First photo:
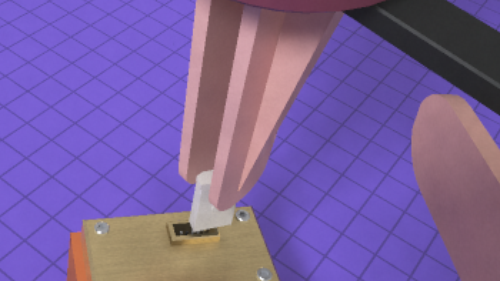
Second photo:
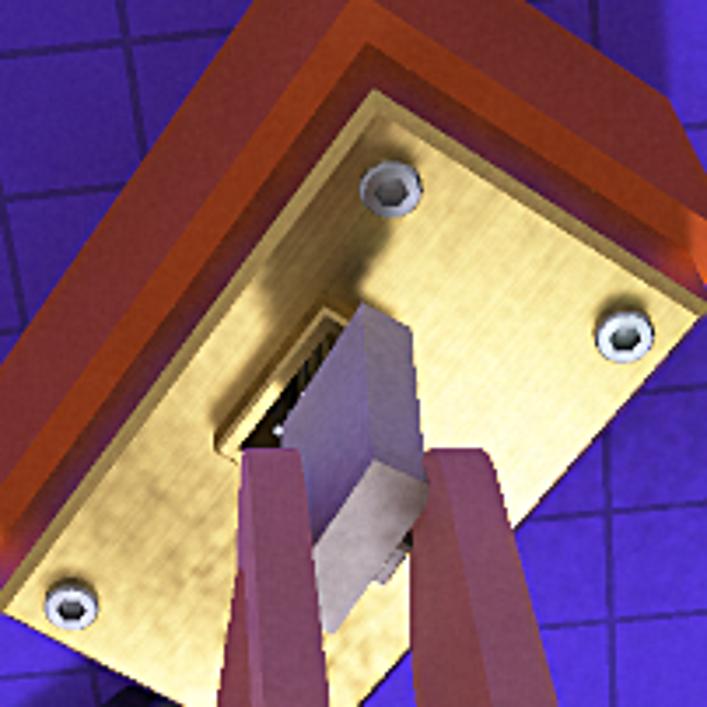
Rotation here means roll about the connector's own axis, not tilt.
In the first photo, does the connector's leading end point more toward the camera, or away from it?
Away
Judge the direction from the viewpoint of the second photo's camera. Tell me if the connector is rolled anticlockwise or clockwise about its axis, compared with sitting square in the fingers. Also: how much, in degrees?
Clockwise, 26 deg
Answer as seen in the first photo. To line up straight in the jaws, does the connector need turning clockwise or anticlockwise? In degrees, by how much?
Anticlockwise, 26 deg
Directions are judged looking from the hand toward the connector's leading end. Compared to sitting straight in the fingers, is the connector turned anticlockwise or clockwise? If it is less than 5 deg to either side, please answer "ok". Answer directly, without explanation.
Clockwise
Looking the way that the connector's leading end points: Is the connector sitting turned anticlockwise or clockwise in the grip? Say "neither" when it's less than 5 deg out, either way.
Clockwise
